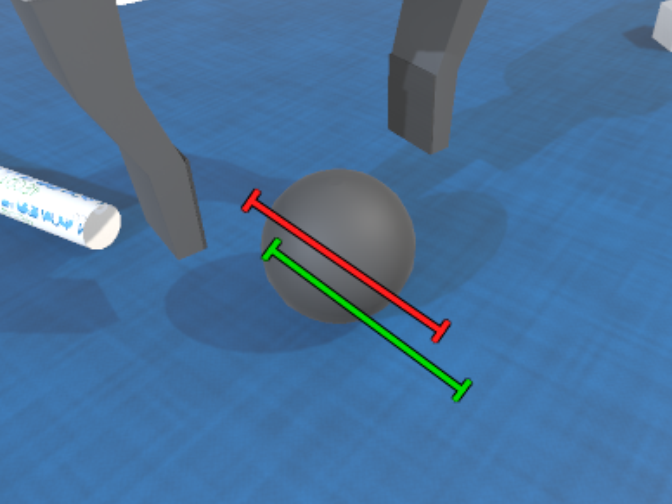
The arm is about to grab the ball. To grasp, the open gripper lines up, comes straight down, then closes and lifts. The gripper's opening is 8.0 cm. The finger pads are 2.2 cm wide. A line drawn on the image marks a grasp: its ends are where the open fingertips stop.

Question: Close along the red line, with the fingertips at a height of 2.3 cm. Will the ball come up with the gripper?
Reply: Yes.
